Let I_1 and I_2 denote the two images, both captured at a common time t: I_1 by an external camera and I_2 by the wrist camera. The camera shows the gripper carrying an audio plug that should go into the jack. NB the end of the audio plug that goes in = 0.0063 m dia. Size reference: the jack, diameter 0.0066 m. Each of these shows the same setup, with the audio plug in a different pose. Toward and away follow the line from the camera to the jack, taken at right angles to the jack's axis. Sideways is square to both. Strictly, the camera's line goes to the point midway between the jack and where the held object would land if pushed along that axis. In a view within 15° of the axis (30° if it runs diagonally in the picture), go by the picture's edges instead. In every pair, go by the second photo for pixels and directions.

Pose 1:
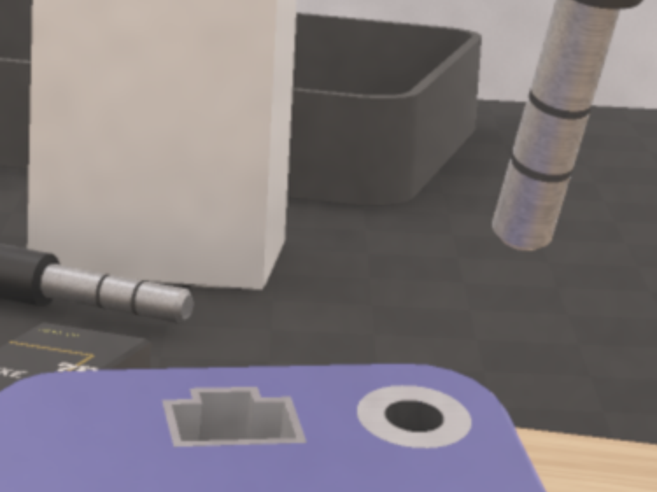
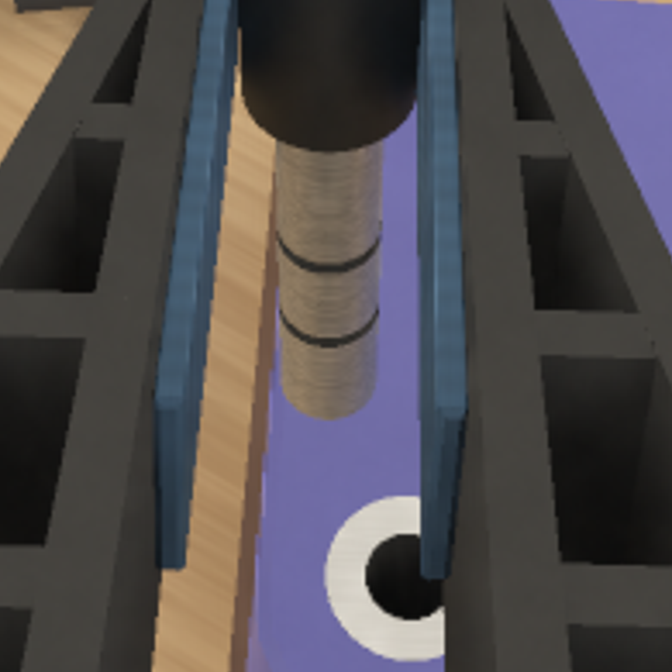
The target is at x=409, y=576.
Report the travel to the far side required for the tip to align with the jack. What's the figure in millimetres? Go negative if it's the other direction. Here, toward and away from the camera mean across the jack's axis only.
-2
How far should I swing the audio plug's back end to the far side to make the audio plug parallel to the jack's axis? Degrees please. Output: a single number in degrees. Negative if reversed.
-6
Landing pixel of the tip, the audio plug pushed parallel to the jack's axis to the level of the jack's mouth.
x=307, y=532
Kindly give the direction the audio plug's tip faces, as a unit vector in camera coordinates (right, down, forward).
[-0.03, 0.75, 0.67]

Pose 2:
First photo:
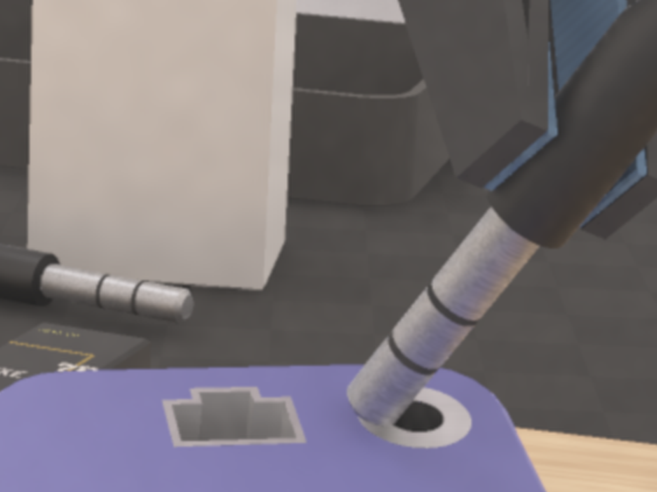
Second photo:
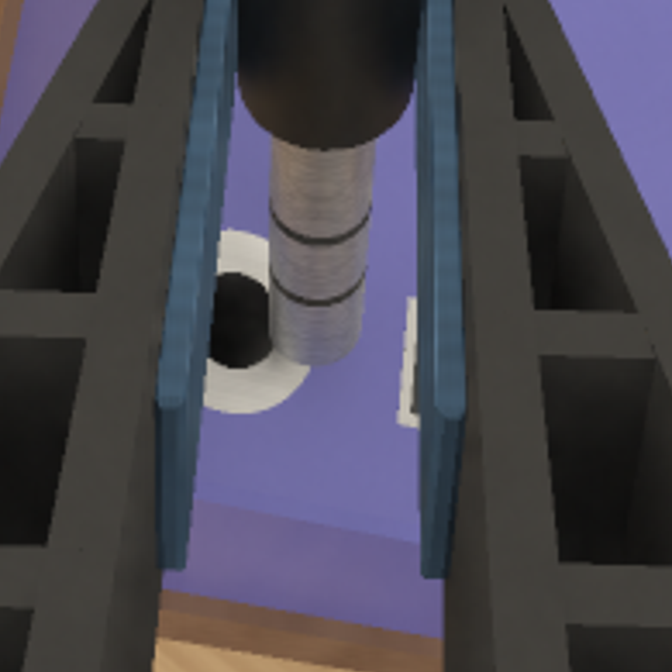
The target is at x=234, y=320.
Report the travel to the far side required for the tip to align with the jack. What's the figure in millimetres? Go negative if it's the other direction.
-4
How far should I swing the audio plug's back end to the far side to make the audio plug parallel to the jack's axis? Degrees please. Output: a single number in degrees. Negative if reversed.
12
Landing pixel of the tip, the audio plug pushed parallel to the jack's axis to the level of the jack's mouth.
x=307, y=334
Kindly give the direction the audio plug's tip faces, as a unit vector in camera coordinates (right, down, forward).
[-0.06, 0.66, 0.75]

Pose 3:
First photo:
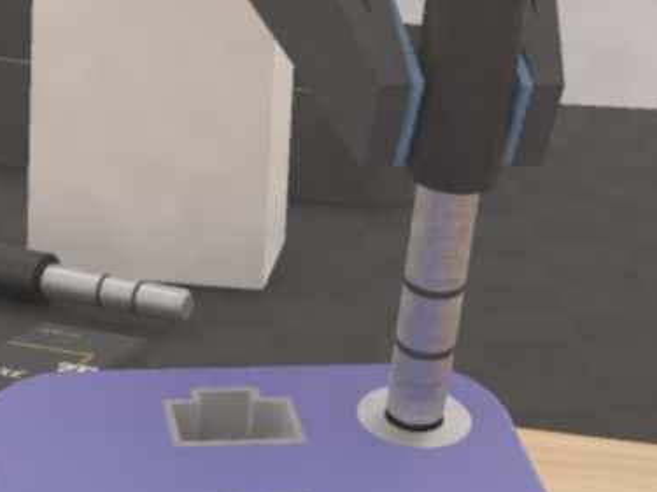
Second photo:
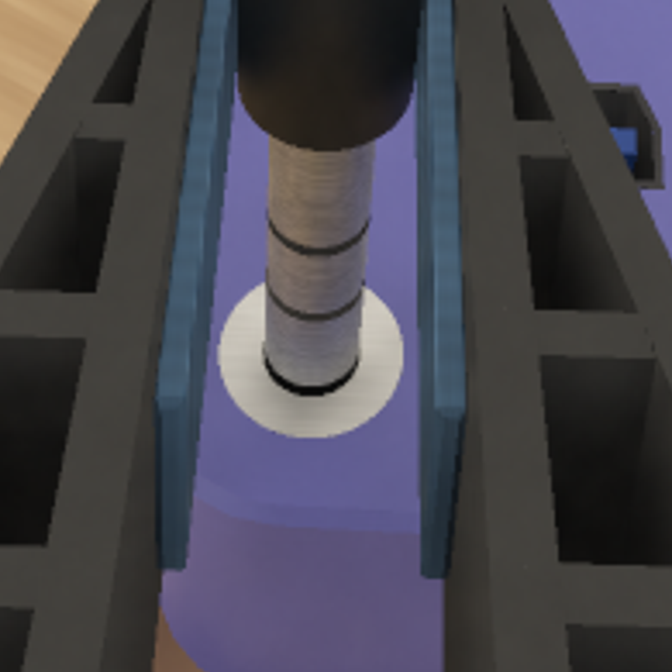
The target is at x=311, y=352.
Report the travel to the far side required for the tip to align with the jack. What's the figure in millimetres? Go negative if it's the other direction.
0
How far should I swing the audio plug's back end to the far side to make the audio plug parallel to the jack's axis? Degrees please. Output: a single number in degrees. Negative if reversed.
-2
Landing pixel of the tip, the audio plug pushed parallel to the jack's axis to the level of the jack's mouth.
x=311, y=352
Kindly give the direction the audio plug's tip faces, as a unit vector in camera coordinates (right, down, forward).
[-0.07, 0.69, 0.72]

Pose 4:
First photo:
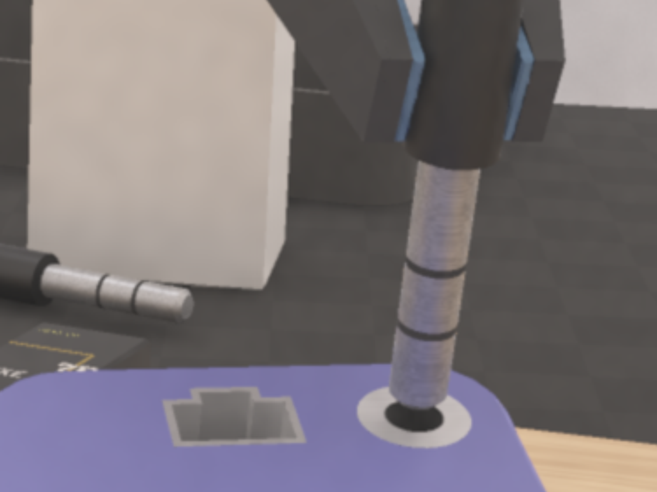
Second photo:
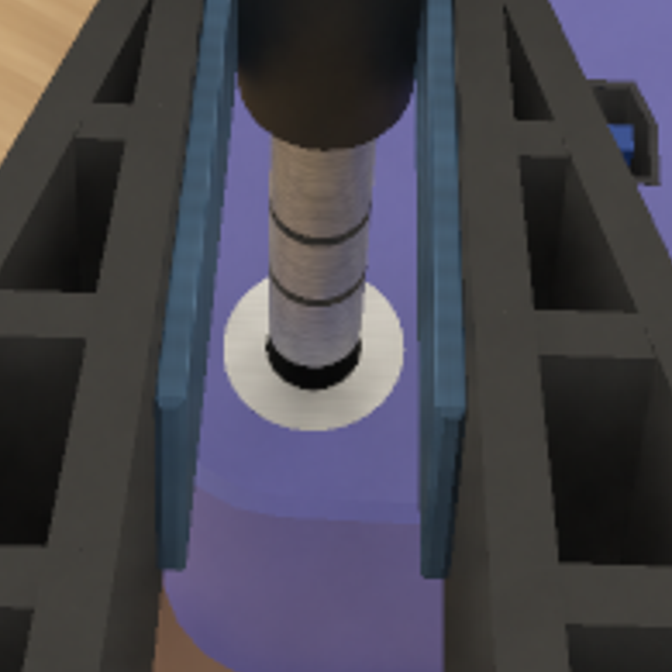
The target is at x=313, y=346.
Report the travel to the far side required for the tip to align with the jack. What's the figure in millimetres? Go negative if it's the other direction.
0
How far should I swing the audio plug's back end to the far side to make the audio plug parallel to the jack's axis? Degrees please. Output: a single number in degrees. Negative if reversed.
0
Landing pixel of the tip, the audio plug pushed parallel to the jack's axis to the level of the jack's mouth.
x=313, y=346
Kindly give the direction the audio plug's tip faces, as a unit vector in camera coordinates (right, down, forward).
[-0.06, 0.66, 0.75]
